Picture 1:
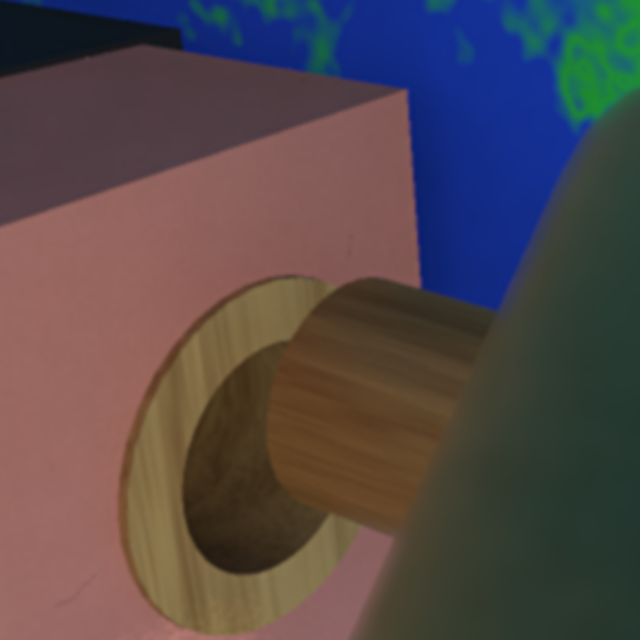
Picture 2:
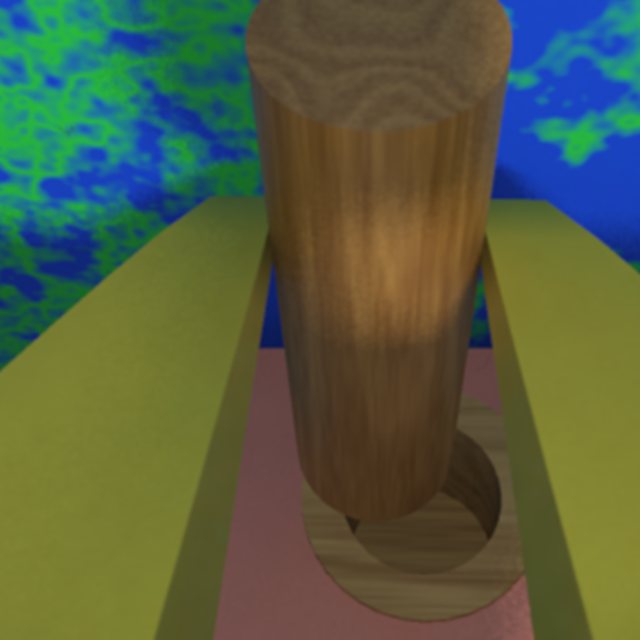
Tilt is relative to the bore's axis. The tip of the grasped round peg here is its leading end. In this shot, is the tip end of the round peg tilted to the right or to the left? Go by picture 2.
It's tilted to the left.

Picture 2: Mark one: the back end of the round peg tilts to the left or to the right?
right

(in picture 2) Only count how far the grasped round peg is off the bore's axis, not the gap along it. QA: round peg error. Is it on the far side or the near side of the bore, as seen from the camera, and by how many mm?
Far side, 4.9 mm

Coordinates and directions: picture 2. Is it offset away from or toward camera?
Away

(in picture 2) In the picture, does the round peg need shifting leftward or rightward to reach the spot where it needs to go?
It needs shifting rightward.

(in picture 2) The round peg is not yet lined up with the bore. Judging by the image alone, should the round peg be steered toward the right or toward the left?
Toward the right
